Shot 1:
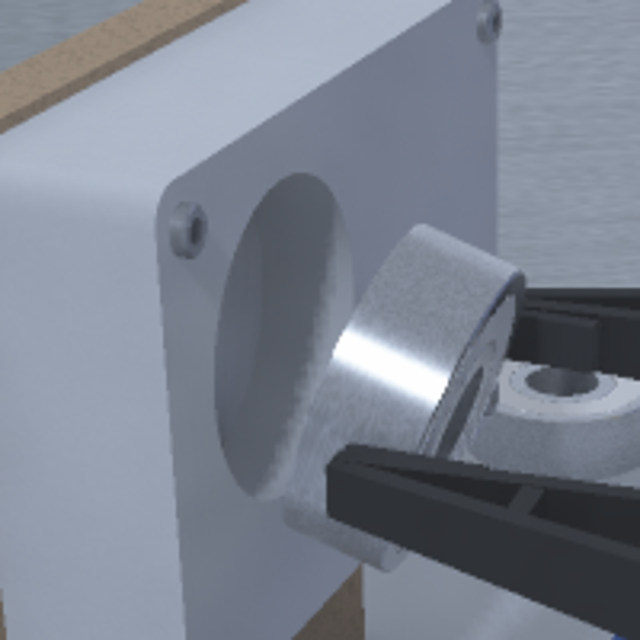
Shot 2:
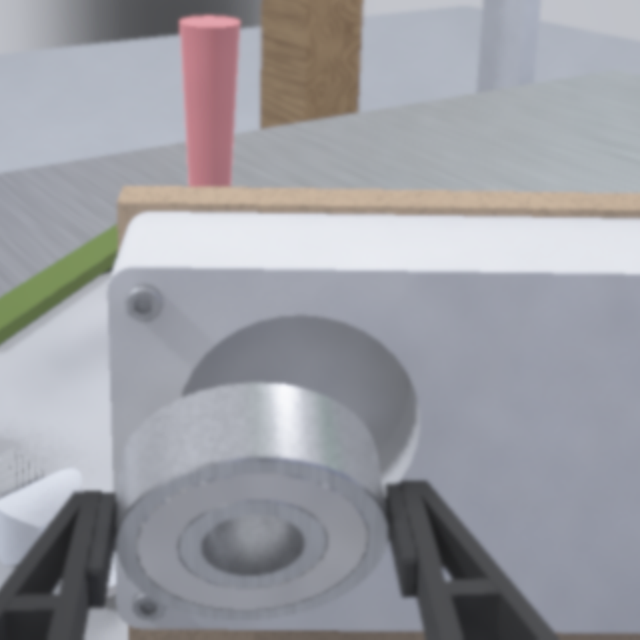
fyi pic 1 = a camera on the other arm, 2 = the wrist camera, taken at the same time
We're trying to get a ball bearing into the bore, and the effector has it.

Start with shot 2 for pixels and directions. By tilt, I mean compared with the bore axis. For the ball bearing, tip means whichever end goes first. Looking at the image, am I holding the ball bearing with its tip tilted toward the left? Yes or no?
Yes
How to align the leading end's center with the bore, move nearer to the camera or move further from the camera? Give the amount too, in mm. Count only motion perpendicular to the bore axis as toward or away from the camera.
0 mm
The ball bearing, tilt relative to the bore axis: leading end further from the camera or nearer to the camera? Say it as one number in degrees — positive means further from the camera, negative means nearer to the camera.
-19
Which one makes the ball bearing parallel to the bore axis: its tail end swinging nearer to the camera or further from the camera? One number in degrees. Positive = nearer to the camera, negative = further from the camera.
19
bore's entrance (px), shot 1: [287, 338]
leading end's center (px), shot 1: [358, 377]
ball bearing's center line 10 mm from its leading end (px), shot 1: [439, 415]
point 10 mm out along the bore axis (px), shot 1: [367, 352]
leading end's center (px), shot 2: [249, 470]
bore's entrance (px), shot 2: [298, 425]
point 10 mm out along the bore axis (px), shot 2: [300, 463]
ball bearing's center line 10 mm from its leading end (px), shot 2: [252, 531]
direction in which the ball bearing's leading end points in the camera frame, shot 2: [-0.06, -0.58, 0.81]
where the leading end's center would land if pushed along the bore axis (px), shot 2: [250, 424]
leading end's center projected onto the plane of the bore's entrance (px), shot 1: [259, 361]
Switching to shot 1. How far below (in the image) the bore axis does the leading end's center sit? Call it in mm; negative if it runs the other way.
3
